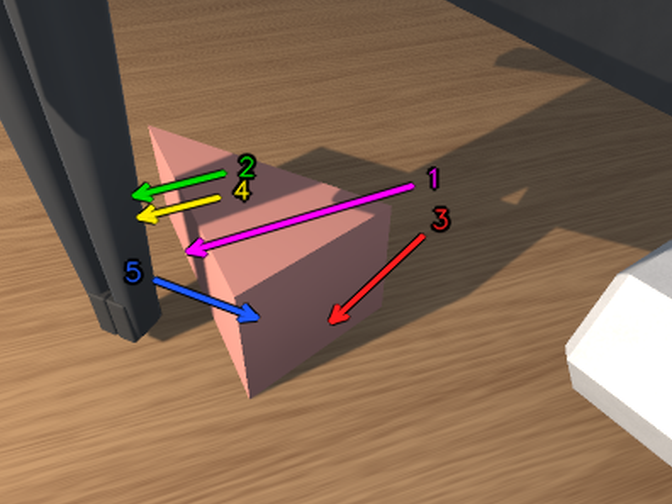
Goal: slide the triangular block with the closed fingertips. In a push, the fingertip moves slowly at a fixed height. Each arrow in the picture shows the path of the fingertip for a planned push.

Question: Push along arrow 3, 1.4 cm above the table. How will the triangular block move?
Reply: It slides, and turns clockwise by about 35° (seen from above).
